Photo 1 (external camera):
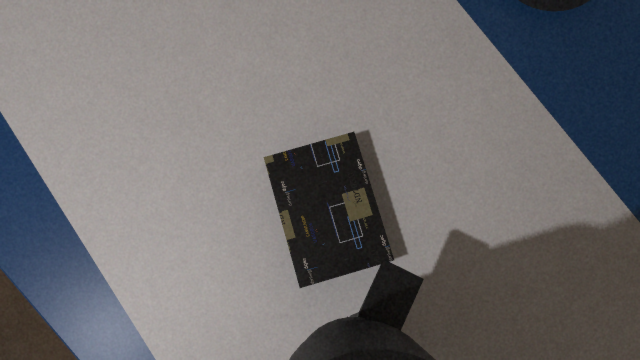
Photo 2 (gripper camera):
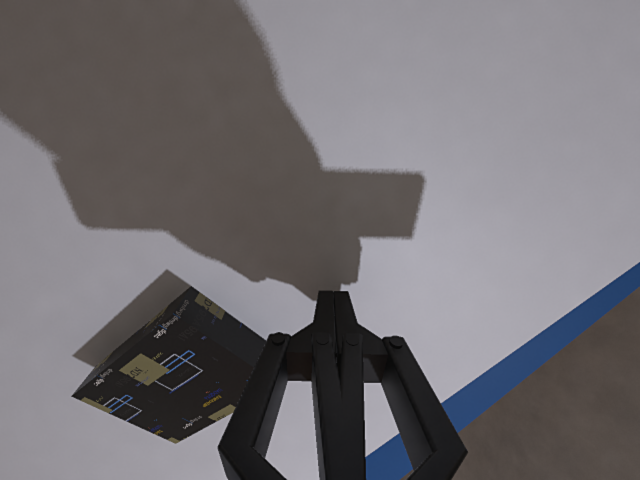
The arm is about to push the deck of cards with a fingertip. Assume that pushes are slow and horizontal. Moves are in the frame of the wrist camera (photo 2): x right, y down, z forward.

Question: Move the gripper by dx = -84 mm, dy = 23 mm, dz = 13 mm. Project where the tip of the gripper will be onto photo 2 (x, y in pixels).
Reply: (163, 343)

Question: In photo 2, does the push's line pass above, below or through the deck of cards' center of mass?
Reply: Above it

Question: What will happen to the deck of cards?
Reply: It slides, and turns counterclockwise by about 25° (seen from above).
